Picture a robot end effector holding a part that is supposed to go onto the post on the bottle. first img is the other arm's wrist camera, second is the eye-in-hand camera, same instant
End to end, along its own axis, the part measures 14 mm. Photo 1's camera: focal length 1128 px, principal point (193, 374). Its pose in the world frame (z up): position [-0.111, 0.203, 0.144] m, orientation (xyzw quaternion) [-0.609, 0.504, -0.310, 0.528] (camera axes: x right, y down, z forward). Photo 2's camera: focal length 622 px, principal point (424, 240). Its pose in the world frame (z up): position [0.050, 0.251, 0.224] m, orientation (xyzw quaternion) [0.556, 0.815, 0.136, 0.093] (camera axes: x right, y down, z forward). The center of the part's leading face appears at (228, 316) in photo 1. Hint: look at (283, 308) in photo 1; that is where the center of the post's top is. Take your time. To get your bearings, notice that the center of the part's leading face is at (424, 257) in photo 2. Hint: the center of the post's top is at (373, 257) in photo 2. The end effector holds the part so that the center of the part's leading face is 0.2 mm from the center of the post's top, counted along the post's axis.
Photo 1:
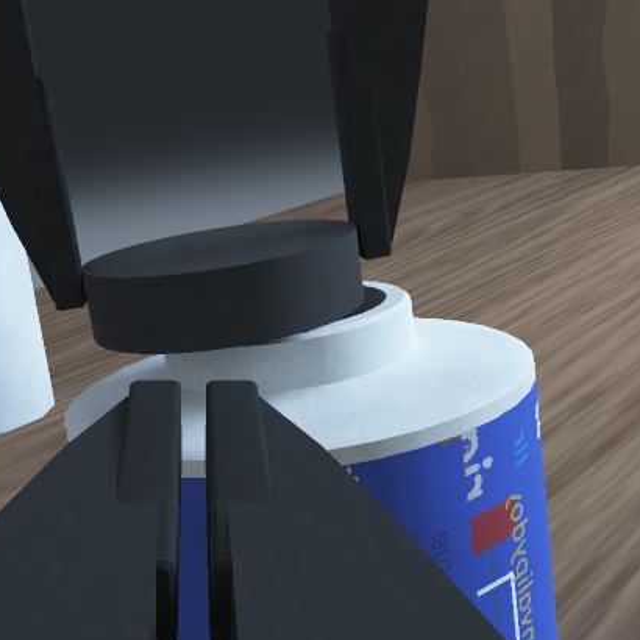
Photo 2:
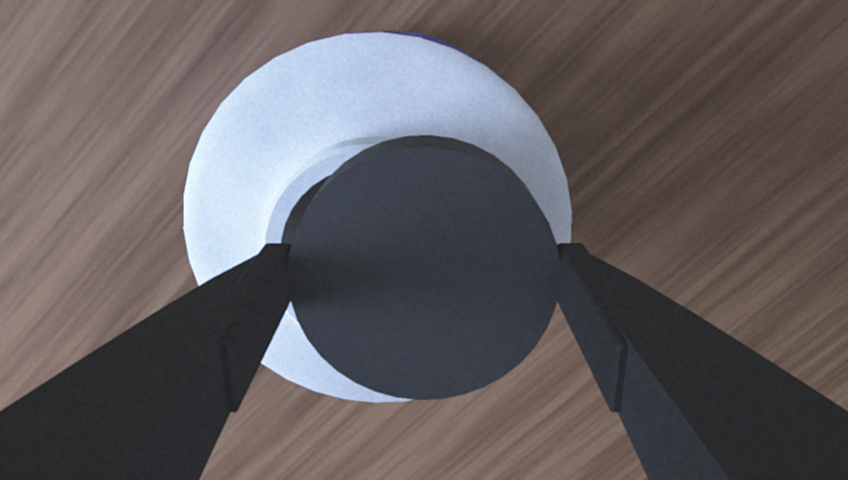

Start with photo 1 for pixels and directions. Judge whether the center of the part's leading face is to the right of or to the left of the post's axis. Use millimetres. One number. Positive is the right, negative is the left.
-10.9
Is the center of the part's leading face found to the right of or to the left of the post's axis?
Left
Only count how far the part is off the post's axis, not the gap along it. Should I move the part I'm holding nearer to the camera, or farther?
I should move it farther.
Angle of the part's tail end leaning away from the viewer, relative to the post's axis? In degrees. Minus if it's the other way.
0
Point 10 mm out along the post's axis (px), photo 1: (276, 257)
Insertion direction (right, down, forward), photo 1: [0.15, 0.96, 0.25]
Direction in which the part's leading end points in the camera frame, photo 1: [0.15, 0.96, 0.25]
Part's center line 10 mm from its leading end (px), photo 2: (424, 274)
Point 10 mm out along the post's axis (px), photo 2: (369, 274)
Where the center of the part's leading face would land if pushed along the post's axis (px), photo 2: (424, 257)
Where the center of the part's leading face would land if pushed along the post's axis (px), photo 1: (228, 317)
